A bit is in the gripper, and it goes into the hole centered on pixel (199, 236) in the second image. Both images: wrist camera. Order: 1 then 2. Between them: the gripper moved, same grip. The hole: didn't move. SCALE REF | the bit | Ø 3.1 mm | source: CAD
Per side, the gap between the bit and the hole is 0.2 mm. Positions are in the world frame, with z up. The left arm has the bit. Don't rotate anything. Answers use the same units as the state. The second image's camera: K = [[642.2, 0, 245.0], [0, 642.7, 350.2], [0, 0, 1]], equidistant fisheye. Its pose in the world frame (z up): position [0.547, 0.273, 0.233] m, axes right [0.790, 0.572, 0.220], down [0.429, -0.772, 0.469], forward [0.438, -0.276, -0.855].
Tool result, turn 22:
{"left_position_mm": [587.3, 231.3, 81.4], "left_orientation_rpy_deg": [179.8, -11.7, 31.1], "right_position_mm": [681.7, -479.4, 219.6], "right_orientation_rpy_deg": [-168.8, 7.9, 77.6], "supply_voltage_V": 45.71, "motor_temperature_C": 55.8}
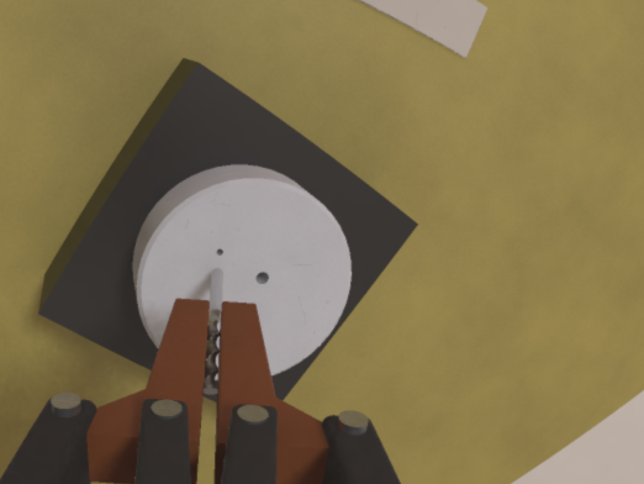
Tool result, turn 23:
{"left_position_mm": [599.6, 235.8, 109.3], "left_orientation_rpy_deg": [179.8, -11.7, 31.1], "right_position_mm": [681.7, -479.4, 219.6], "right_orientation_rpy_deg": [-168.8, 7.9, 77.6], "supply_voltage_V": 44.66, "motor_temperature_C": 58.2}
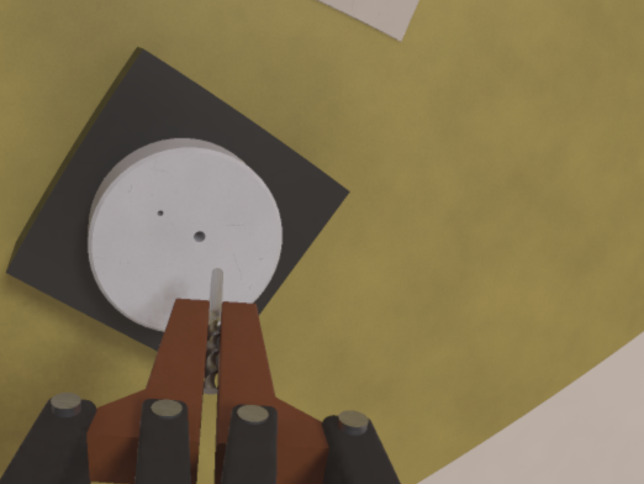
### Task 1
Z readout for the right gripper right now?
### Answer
219.6

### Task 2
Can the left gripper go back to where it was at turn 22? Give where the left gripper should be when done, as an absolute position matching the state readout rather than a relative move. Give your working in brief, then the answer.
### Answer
Now at [599.6, 235.8, 109.3]
Move by [-12.3, -4.5, -27.9]
x: 599.6 - 12.3 = 587.3
y: 235.8 - 4.5 = 231.3
z: 109.3 - 27.9 = 81.4
Final answer: [587.3, 231.3, 81.4]

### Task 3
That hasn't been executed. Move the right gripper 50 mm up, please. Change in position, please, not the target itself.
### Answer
[0.0, 0.0, 50.0]
